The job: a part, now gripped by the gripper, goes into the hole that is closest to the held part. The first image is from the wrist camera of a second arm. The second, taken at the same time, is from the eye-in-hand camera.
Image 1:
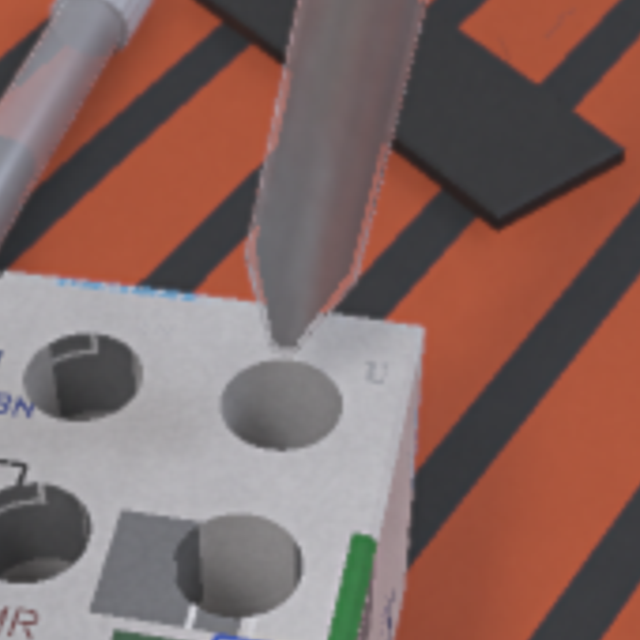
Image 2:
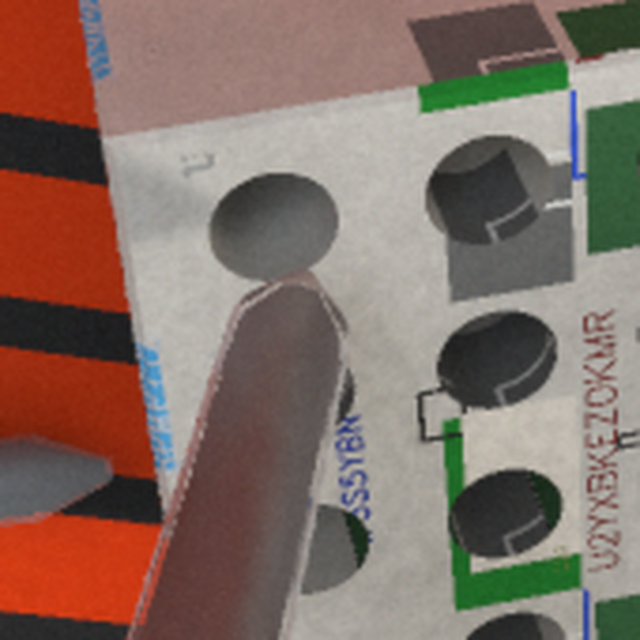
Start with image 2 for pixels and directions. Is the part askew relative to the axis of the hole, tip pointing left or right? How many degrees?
Right, 15°
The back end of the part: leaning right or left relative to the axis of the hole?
Left
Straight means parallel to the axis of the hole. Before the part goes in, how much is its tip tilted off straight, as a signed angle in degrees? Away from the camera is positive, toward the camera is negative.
+11°
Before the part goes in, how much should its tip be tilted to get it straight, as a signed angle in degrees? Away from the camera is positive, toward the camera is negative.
-11°
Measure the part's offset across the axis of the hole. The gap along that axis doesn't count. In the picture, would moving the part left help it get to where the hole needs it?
Yes
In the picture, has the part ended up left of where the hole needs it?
No
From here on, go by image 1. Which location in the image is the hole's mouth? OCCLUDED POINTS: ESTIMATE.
[281, 404]
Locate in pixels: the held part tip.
[282, 349]
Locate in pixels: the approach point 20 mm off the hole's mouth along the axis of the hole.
[279, 255]
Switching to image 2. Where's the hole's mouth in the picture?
[273, 227]
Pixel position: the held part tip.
[302, 282]
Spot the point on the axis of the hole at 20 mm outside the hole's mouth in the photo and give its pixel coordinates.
[313, 367]
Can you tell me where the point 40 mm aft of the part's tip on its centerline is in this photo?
[227, 572]
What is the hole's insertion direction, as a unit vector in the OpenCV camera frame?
[-0.15, -0.49, 0.86]
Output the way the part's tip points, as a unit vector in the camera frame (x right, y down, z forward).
[0.15, -0.38, 0.91]
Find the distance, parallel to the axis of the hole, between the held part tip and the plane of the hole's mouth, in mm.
9.0 mm
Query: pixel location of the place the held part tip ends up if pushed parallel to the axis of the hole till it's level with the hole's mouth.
[285, 222]
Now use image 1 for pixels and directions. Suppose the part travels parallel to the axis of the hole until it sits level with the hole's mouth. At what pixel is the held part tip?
[282, 413]
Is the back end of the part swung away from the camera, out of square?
Yes
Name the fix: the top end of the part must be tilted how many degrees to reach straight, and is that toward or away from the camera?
15 degrees toward the camera
